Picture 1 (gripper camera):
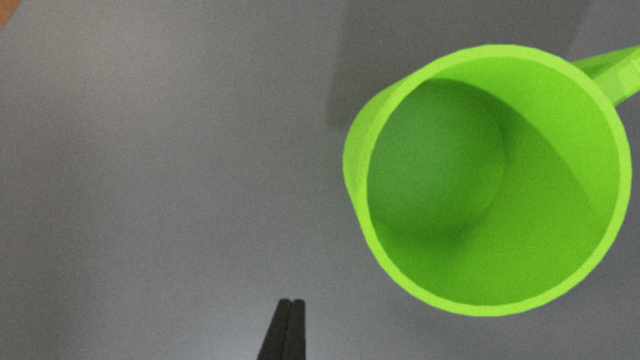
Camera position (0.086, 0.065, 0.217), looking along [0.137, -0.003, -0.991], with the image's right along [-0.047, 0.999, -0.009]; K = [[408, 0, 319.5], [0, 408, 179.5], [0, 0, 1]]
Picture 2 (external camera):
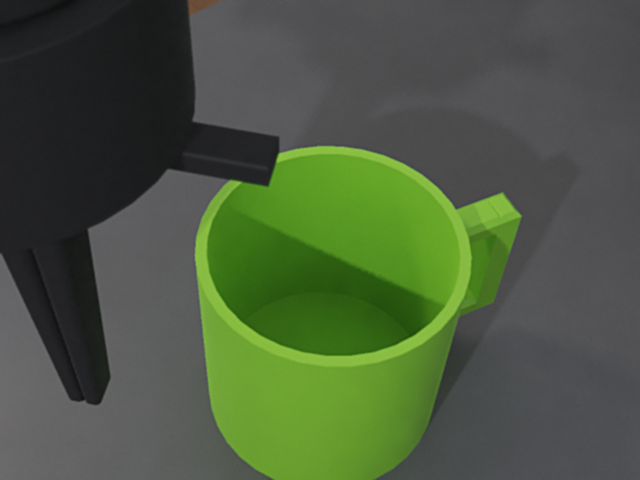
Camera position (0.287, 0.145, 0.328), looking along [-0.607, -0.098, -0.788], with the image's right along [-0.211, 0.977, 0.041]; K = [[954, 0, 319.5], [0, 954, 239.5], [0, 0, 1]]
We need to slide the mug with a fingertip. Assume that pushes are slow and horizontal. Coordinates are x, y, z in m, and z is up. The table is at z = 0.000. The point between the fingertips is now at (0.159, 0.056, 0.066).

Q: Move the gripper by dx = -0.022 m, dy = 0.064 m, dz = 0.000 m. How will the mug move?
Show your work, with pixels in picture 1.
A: The push goes from (292, 310) to (461, 264).
In picture 1, it goes mostly right.
The center of mass is at (456, 161). Projected to the push's height, it's at (481, 168).
The push's line passes below the center of mass.
Pushing right, below the center of mass, turns it counterclockwise.
Answer: It slides, and turns counterclockwise by about 20° (seen from above).

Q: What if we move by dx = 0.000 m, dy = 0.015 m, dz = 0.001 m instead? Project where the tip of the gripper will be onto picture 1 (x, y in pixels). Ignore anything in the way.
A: (331, 314)

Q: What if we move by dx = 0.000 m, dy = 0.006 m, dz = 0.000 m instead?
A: (308, 311)
